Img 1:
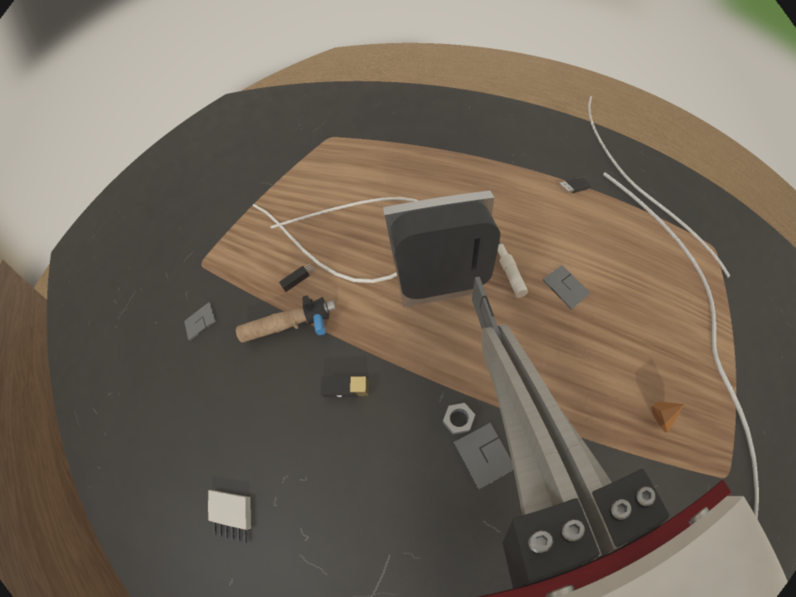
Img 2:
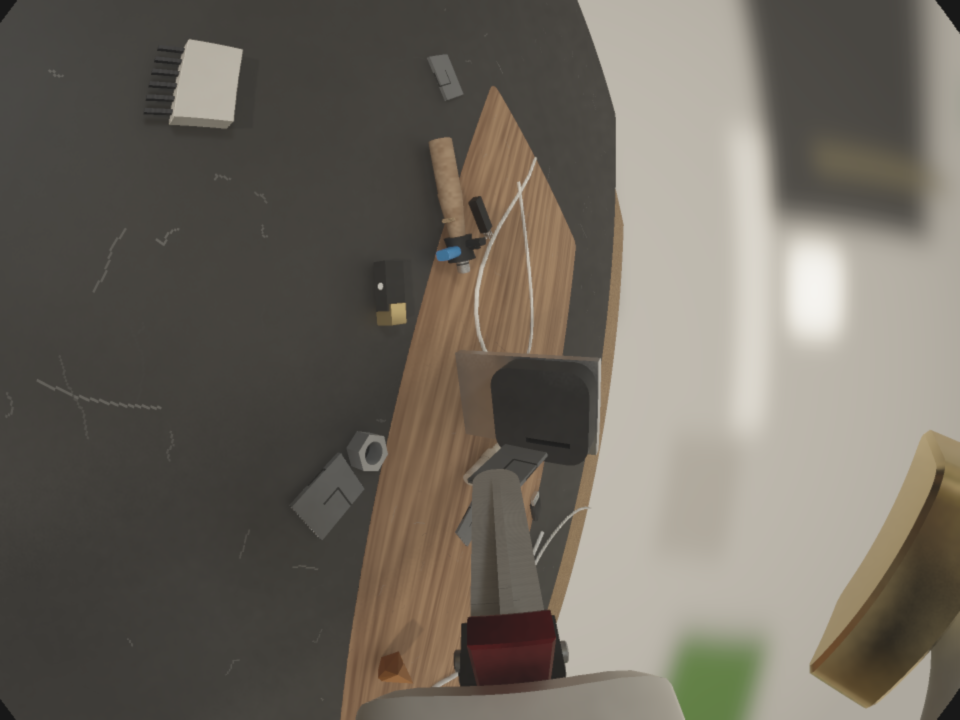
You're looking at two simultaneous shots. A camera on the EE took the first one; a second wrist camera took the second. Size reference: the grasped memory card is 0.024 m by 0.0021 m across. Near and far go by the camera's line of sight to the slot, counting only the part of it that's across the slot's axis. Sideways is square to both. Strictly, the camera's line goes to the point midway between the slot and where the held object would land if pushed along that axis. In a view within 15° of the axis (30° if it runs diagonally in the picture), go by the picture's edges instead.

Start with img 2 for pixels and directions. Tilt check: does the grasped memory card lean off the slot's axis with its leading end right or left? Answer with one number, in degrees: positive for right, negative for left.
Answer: 4

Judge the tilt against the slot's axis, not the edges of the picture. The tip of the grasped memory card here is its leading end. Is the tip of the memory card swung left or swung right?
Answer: It's swung right.

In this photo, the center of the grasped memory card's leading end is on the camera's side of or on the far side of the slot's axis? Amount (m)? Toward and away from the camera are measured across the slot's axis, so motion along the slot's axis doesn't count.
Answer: 0.0013 m to the camera's side

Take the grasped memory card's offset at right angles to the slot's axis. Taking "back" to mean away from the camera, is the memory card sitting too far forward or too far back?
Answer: too far forward

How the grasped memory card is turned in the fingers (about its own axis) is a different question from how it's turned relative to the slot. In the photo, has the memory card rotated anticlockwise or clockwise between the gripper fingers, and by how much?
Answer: It has rotated 3° anticlockwise between the fingers.

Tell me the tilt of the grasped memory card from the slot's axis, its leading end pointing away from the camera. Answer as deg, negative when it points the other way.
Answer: -6

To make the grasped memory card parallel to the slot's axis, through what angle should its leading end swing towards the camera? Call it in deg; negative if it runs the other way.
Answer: -6

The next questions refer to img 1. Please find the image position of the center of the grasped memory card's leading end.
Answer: (475, 288)

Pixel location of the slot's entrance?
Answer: (475, 255)

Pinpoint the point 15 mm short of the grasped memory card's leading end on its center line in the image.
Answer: (484, 315)

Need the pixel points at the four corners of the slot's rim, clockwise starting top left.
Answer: (474, 238), (480, 238), (476, 269), (470, 270)

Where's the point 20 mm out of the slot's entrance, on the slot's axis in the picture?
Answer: (487, 286)

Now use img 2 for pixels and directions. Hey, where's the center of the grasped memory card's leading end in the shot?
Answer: (525, 449)

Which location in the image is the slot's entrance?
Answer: (547, 443)

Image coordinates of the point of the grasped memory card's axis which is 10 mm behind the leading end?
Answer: (515, 460)

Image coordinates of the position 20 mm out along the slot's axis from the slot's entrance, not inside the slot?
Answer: (533, 463)

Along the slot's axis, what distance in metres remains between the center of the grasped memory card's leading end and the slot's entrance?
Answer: 0.0164 m

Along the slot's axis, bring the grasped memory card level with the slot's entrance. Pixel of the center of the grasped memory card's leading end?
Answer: (537, 434)

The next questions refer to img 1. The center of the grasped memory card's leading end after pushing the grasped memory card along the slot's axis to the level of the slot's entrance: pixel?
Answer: (466, 263)
